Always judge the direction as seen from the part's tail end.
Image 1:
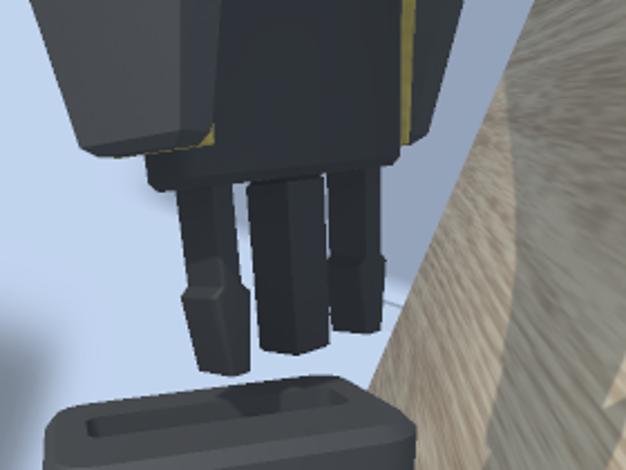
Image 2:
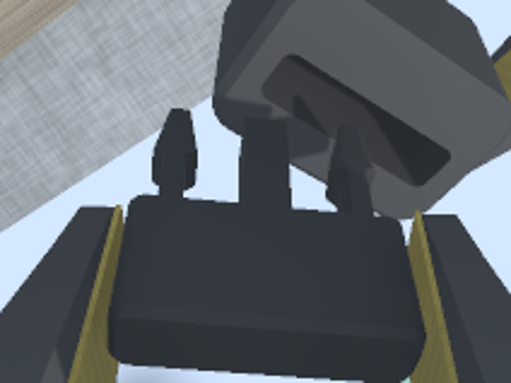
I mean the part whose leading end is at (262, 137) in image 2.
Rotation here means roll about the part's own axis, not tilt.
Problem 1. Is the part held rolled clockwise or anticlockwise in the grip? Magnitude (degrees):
7 degrees clockwise
